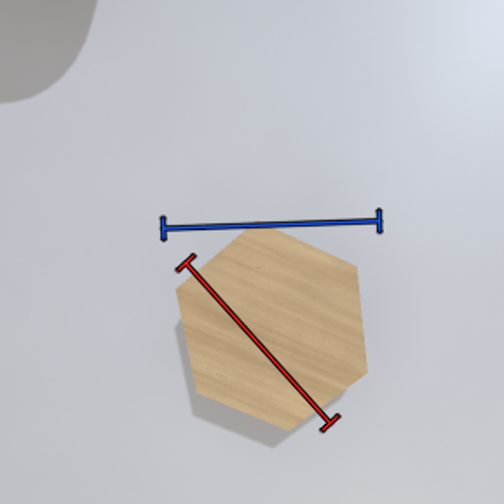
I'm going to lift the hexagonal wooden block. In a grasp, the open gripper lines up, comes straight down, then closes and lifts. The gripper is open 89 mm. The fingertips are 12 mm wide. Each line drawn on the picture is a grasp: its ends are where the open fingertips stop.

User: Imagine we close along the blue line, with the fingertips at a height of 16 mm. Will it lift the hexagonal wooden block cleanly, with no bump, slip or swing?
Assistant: No
